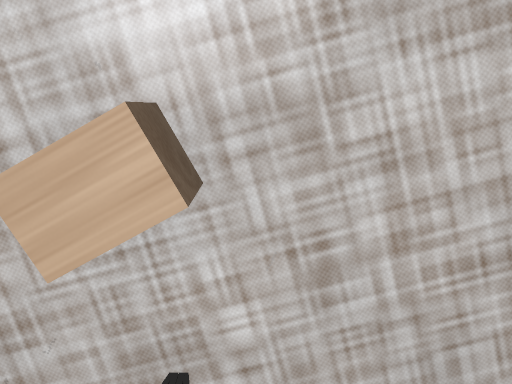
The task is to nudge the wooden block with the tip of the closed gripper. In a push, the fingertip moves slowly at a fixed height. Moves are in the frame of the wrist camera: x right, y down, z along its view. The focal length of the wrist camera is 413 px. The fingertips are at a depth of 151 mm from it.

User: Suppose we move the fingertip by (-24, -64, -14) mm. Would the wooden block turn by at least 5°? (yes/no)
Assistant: yes
